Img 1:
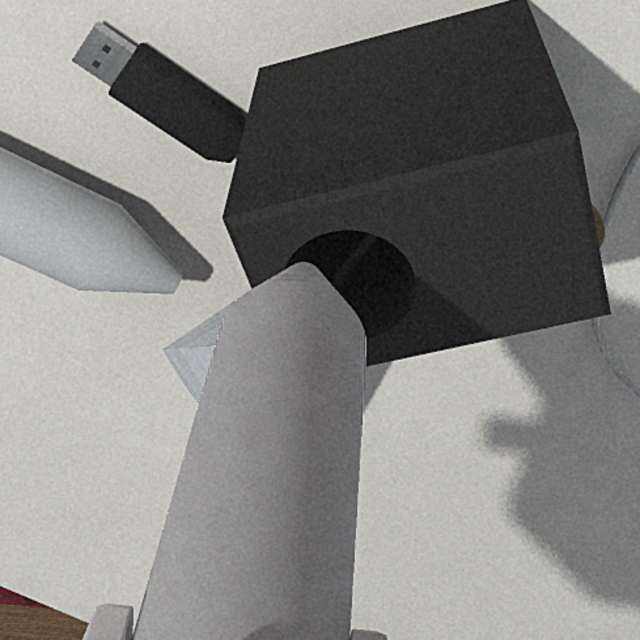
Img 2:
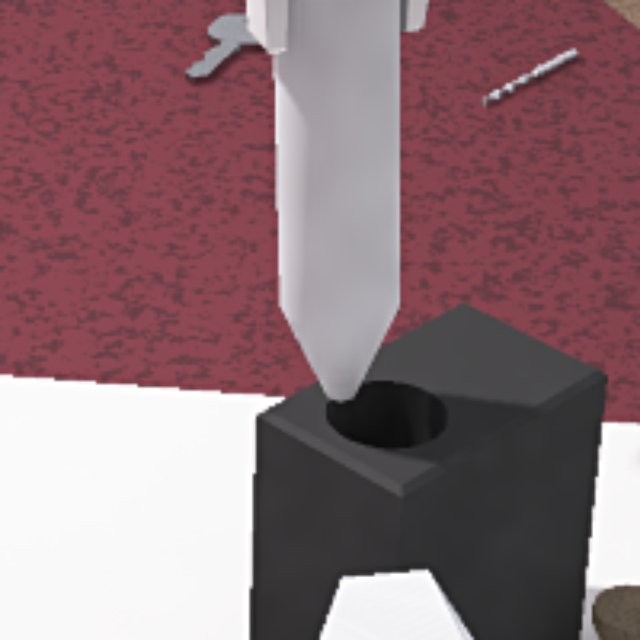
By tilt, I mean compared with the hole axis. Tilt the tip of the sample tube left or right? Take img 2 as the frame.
Left
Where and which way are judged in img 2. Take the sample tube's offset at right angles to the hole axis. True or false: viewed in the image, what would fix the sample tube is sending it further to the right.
True
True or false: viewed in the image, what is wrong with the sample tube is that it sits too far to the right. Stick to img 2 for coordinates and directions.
False
